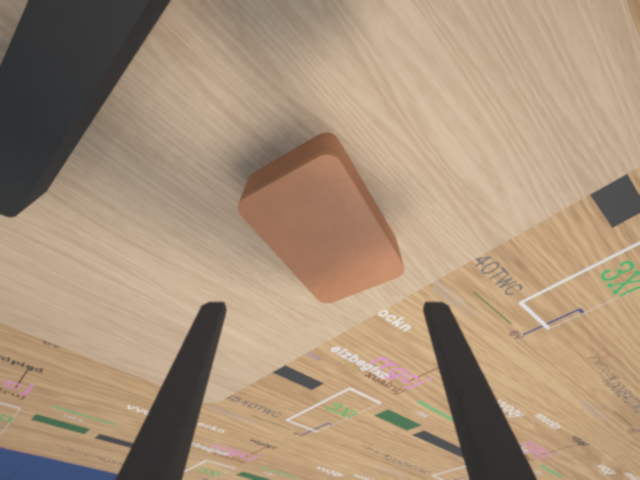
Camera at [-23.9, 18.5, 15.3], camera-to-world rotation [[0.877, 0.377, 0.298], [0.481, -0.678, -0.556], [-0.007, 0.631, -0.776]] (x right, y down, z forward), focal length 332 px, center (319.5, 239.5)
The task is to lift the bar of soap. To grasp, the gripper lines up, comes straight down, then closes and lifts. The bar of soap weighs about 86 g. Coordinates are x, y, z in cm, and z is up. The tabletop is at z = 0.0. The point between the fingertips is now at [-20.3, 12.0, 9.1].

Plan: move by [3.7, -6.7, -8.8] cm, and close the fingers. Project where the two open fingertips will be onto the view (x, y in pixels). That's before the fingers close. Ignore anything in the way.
[279, 275] and [367, 275]

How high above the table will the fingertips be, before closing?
0.3 cm

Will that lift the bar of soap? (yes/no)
no

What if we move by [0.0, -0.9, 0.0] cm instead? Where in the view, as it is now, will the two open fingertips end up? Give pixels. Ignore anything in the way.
[215, 323] and [403, 323]

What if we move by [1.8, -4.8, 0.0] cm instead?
[231, 392] and [379, 392]

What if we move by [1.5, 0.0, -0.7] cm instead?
[276, 302] and [454, 302]

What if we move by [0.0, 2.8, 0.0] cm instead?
[264, 239] and [501, 238]
